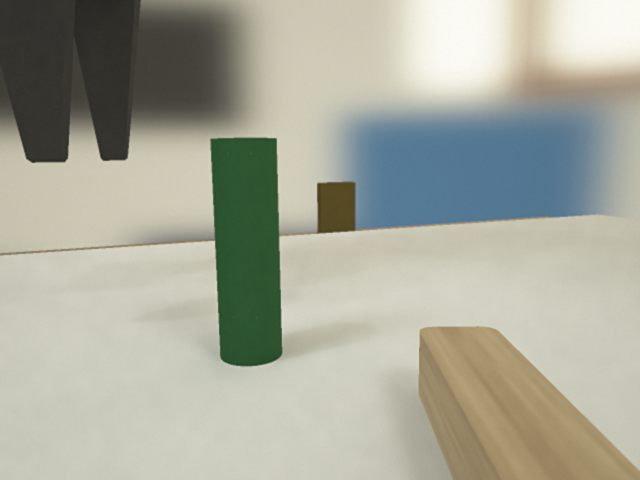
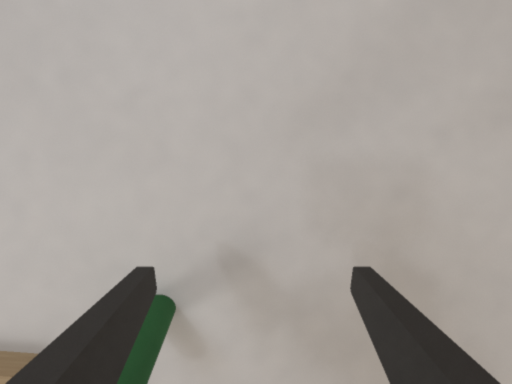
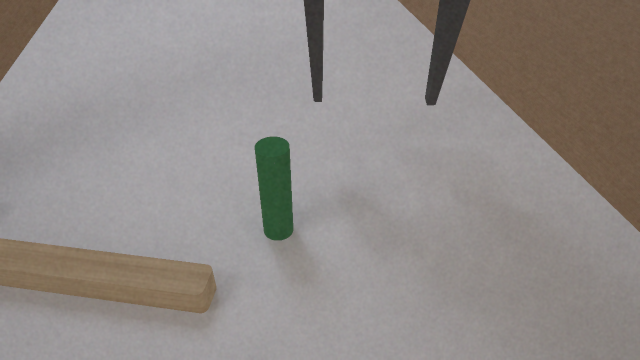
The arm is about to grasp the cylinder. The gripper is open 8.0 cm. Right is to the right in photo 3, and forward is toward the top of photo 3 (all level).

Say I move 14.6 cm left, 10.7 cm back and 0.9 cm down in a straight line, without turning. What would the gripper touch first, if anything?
The cylinder
